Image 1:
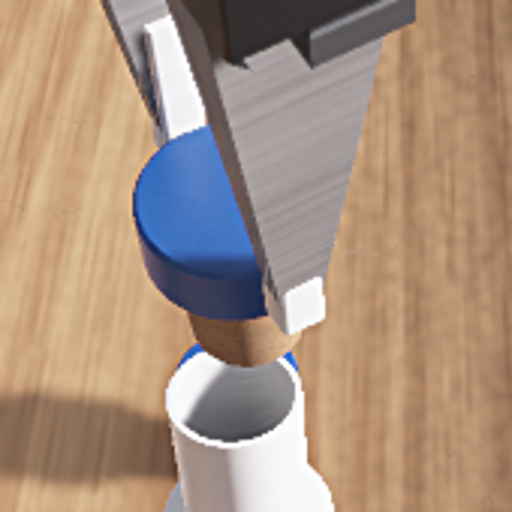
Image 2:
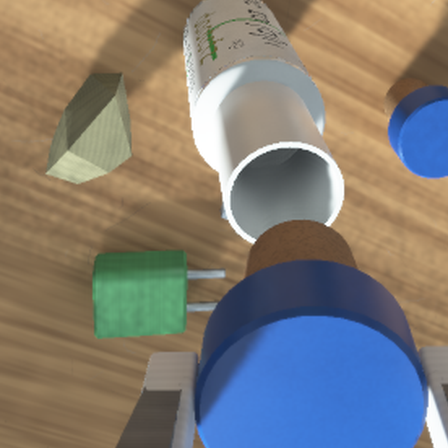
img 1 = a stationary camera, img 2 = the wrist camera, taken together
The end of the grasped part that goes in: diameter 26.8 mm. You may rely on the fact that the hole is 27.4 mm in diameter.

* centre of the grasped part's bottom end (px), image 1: [248, 319]
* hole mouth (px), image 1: [234, 394]
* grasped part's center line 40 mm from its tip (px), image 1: [232, 199]
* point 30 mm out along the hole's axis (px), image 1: [222, 298]
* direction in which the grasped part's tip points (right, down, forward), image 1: [0.03, 0.47, 0.88]
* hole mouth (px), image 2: [285, 197]
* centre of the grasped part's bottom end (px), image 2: [300, 268]
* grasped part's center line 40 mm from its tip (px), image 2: [311, 405]
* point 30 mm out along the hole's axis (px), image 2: [310, 272]
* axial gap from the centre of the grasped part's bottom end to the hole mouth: 21.8 mm
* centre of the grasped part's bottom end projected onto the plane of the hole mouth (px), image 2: [283, 214]
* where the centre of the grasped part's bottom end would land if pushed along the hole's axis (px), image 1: [255, 387]

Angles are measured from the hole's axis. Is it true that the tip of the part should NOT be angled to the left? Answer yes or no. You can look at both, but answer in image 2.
no

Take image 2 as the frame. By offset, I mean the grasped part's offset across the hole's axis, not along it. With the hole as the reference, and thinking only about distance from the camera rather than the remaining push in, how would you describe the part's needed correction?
Closer to the camera

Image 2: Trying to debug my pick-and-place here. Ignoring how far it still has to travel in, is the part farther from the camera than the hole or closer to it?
Farther

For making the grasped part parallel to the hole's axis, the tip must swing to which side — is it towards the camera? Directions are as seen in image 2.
yes

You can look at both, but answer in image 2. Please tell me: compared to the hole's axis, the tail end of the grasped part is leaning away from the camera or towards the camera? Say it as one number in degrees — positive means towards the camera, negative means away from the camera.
7

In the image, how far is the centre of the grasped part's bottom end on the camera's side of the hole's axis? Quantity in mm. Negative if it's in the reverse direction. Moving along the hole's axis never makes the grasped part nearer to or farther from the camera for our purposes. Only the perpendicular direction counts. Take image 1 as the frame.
-1.5

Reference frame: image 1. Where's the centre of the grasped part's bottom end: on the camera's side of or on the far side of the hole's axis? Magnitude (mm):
far side, 1.5 mm
